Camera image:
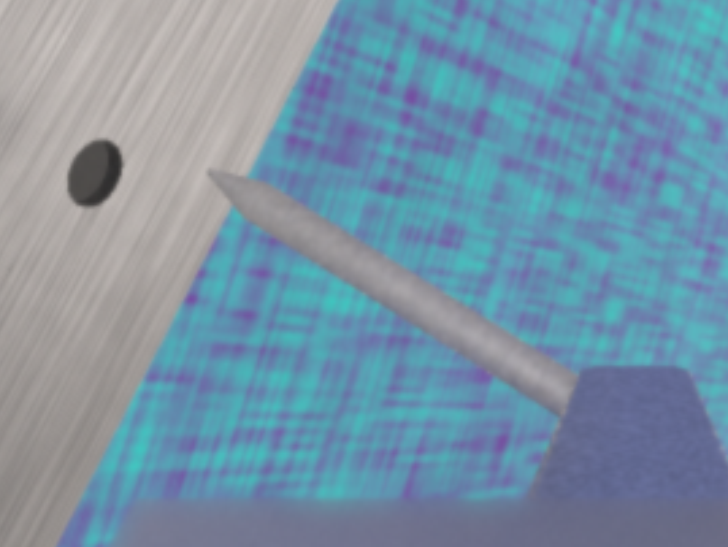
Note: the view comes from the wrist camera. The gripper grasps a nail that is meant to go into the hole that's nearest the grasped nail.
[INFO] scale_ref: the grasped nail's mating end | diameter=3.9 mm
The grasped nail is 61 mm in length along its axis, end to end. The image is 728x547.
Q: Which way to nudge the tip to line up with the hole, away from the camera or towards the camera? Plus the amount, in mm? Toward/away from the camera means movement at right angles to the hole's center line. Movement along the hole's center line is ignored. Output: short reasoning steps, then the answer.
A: Tip at [208, 171], hole at [95, 173]
Gap along the axis ≈ 12.3 mm
Pushed straight in, it lands at [114, 138]
Its miss has a component of 4.5 px away from the camera
Scale that way ≈ 7.37 px/mm
Offset = 4.5 / 7.37 = 0.6 mm
=> 0.6 mm towards
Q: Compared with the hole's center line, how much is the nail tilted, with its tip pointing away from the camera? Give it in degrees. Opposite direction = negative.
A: -10
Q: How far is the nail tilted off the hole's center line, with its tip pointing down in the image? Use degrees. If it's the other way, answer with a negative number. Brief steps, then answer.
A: Tip at [208, 171]
30 mm back along its center line: [464, 330]
If it were straight, that would be at [469, 260]
The difference has a component of 68.1 px down in the image
At about 11.6 px/mm, that's 68.1 / 11.6 = 5.9 mm
Its rear end leans asin(5.9 / 30) = 11° that way, so its tip points up in the image
=> -11
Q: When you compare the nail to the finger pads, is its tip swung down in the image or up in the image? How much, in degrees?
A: 19 degrees up
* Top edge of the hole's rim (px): [108, 140]
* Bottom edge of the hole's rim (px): [81, 206]
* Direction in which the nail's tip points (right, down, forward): [-0.84, -0.46, 0.30]
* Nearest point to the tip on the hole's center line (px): [189, 207]
